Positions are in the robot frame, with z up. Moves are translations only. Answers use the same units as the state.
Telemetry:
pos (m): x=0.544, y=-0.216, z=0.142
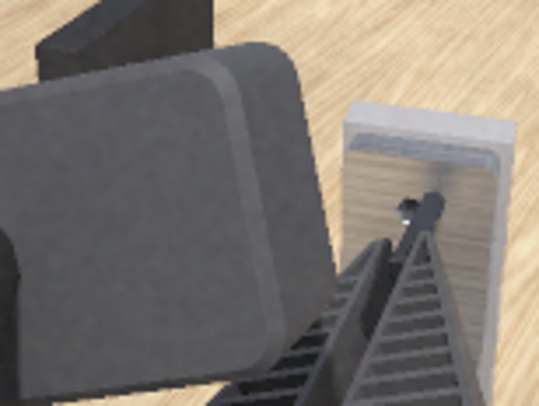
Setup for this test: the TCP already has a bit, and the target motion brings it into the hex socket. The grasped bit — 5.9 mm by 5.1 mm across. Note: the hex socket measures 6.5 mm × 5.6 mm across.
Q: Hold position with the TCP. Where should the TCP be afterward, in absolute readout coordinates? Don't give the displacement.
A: x=0.544, y=-0.216, z=0.142
